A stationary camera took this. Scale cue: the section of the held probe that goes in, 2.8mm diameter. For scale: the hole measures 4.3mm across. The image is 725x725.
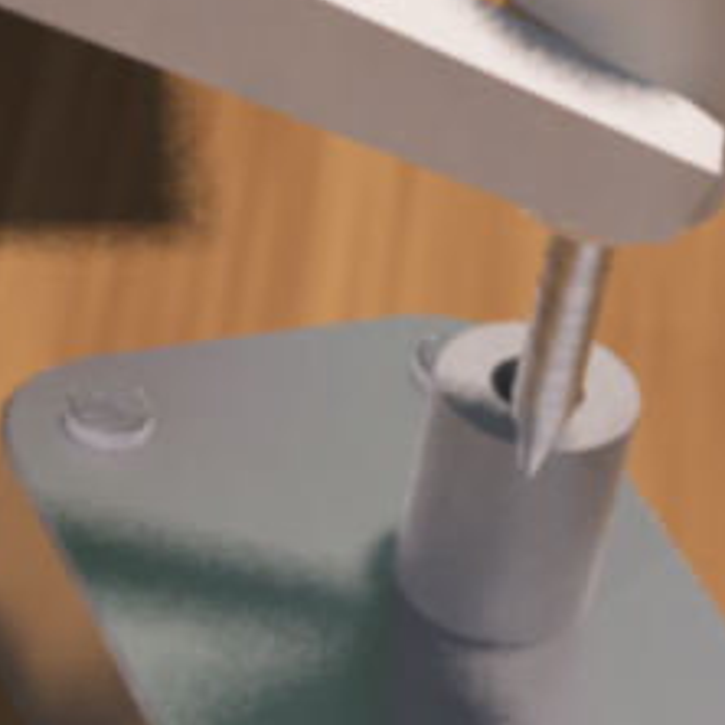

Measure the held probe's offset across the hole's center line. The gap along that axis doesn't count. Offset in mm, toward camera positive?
9.1 mm
